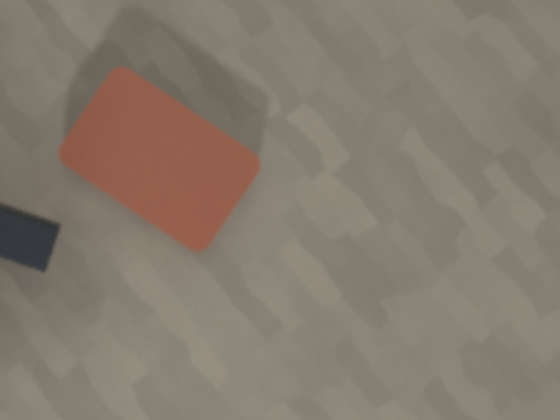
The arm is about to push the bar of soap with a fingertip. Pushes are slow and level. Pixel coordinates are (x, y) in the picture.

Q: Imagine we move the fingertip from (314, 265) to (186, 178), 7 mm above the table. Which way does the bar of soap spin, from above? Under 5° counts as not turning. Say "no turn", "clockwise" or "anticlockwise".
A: no turn
